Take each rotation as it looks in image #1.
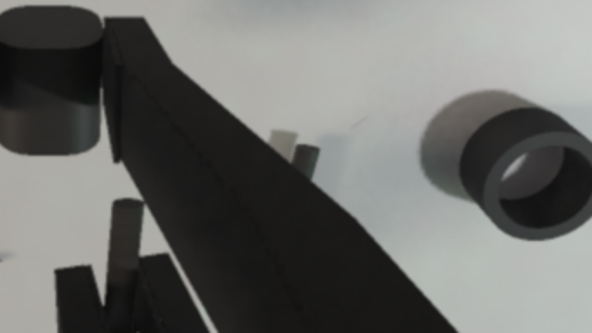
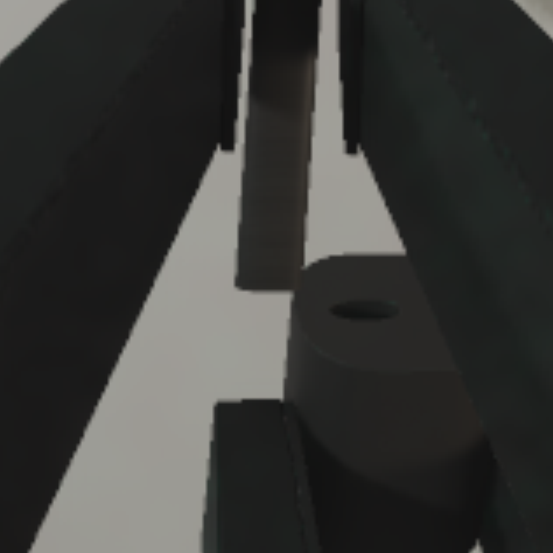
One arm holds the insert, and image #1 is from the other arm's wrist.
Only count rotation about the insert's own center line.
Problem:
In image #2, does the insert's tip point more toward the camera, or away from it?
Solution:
away
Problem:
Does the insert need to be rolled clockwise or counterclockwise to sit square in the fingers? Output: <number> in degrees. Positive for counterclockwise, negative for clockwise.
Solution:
8
